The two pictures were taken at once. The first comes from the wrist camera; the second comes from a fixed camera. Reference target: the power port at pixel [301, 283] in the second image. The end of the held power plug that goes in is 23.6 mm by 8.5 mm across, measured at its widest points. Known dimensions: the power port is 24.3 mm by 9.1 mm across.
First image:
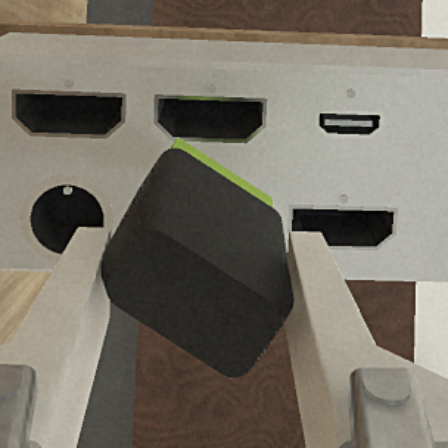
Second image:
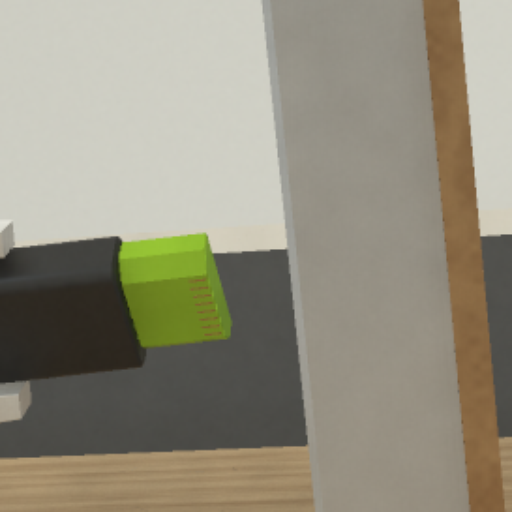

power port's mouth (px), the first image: (210, 119)
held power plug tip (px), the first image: (214, 183)
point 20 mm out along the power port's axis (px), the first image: (207, 147)
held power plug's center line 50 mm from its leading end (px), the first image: (195, 288)
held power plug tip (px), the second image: (218, 291)
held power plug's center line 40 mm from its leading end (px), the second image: (16, 315)
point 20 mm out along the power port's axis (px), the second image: (201, 293)
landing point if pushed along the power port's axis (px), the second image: (299, 284)
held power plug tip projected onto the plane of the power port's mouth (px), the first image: (215, 157)
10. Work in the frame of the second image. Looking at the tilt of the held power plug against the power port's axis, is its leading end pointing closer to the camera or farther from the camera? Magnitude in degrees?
closer, 6°
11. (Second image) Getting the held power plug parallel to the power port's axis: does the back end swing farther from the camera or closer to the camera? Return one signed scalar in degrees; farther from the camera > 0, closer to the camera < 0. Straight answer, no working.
-6
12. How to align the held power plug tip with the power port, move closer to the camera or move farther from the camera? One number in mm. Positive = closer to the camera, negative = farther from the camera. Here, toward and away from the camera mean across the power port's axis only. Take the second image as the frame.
-9
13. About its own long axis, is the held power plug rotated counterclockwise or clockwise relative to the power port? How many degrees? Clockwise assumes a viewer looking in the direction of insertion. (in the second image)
clockwise, 30°
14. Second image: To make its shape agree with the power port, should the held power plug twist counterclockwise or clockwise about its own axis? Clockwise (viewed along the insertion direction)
counterclockwise
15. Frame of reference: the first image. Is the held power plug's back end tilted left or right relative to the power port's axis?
left
